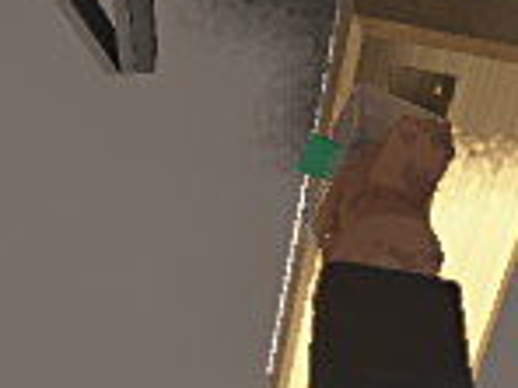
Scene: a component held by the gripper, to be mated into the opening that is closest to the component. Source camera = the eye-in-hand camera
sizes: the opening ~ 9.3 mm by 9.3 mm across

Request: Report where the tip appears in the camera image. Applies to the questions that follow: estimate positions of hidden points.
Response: (371, 117)

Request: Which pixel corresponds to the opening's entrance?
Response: (418, 102)

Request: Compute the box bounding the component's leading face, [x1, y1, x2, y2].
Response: [332, 80, 411, 152]

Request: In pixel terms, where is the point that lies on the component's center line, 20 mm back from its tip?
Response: (373, 195)

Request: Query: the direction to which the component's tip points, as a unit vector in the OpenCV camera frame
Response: [-0.01, -0.69, 0.72]

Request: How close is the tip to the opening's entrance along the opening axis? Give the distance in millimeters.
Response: 7.4 mm

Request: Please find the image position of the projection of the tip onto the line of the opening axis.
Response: (420, 125)

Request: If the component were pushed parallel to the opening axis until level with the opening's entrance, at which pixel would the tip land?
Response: (370, 95)

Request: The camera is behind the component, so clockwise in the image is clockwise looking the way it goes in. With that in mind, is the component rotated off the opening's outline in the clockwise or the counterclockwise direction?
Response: It's rotated off in the clockwise direction.

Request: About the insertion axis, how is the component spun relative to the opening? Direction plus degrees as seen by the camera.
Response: CW 14°

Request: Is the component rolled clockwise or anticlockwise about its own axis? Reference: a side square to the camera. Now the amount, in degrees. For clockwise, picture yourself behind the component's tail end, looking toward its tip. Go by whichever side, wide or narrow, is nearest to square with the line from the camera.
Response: 27° clockwise

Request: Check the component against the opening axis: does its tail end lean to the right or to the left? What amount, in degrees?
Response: 1° left

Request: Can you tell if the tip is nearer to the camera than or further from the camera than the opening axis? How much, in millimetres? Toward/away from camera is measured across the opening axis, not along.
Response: 1.9 mm nearer

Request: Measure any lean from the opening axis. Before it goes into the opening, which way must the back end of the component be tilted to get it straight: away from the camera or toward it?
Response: The back end must be tilted 3° toward the camera.

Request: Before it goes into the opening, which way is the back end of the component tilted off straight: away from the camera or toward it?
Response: The back end is tilted 3° away from the camera.
